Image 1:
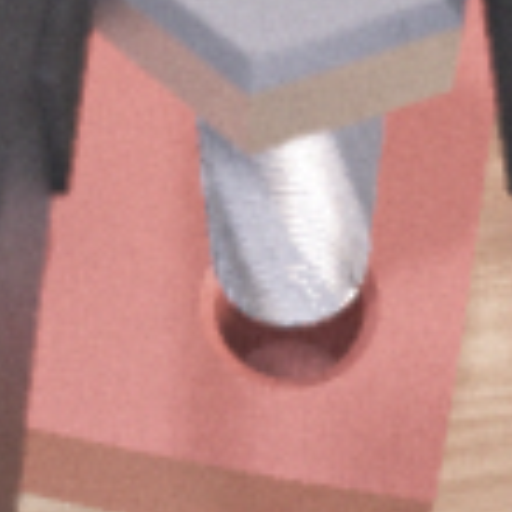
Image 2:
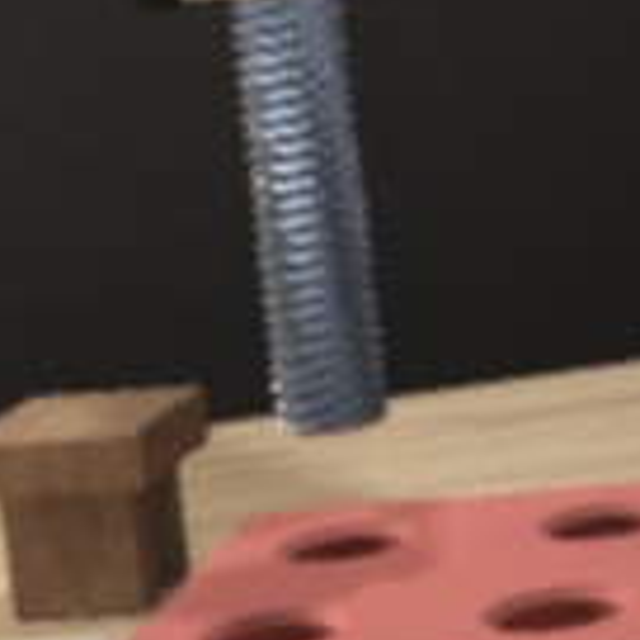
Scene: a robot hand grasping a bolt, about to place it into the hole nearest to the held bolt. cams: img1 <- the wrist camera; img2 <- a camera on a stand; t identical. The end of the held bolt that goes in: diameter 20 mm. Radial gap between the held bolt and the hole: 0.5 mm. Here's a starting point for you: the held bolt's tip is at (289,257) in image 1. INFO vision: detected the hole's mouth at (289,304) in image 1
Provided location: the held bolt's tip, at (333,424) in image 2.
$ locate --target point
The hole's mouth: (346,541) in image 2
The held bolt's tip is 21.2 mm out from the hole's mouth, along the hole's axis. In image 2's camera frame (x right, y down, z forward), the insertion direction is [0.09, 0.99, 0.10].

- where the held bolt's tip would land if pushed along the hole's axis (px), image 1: (289,305)
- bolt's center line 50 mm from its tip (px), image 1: (289,100)
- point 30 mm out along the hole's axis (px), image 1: (289,233)
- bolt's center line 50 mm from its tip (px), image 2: (302,144)
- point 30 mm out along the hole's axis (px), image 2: (328,375)
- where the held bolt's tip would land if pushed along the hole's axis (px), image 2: (346,541)
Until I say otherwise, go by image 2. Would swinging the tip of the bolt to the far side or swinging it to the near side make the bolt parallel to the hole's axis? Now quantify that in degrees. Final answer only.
0°
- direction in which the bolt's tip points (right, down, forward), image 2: [0.09, 0.99, 0.10]
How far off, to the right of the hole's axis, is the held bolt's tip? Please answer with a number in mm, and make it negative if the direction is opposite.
0.0
